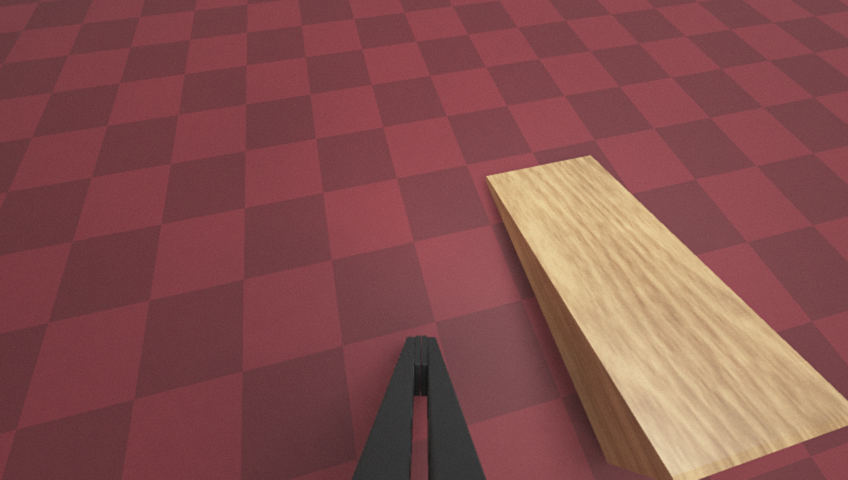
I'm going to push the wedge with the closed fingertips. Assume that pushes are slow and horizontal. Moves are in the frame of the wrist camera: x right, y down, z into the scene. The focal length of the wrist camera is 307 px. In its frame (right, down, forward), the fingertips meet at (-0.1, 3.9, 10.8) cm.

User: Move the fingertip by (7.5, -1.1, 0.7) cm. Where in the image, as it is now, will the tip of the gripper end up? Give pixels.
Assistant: (621, 313)

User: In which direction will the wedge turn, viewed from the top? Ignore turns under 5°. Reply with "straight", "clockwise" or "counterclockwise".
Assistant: straight

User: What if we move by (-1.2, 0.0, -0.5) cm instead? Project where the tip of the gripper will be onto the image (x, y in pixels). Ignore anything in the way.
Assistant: (386, 355)
